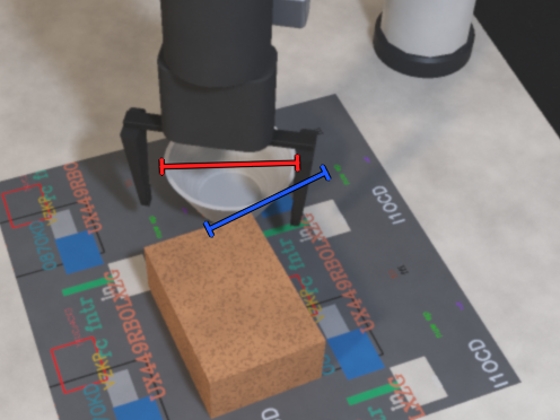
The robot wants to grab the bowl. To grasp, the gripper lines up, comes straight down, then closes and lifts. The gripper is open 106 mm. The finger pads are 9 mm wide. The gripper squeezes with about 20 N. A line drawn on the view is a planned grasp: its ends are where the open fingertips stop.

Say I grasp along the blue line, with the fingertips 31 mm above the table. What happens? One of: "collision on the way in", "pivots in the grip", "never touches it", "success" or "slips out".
slips out
